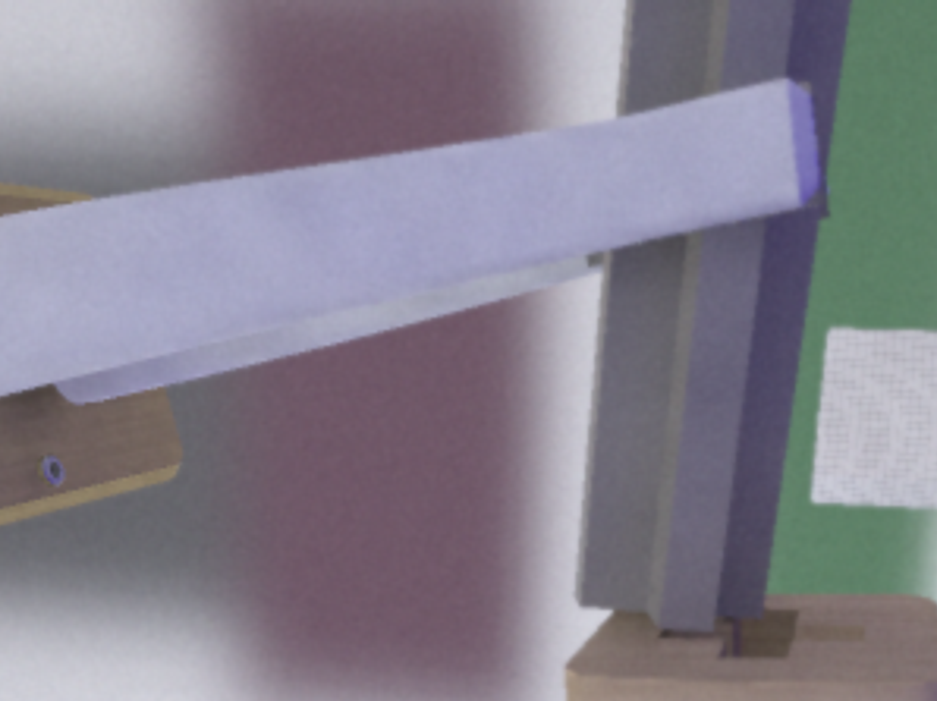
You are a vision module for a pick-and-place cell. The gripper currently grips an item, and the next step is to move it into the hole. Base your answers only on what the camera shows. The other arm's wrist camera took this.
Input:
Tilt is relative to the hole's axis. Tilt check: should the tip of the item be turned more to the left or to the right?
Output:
right

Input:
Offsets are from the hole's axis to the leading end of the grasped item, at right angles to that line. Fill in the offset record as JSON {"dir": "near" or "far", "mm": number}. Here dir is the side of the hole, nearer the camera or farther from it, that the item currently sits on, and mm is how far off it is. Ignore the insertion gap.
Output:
{"dir": "far", "mm": 7.2}

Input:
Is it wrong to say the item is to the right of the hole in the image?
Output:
Yes

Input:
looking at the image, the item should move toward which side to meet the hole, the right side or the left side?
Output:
the right side

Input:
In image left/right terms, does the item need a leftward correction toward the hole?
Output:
No
